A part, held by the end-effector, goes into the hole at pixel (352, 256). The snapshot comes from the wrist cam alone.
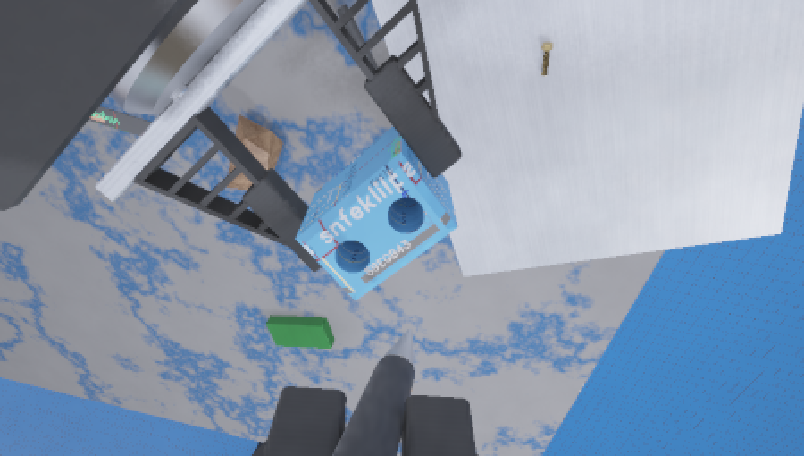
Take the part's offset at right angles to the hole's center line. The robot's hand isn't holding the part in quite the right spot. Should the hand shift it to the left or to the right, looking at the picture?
It should shift it to the left.

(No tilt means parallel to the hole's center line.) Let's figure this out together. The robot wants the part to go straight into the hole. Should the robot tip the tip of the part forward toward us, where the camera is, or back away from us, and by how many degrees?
Forward toward us, 20 degrees.

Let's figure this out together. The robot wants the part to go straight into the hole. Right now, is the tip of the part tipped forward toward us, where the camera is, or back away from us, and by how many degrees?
Back away from us, 20 degrees.

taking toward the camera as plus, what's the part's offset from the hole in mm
-16.7 mm

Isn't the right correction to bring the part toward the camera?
Yes

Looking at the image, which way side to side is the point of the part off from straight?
Right
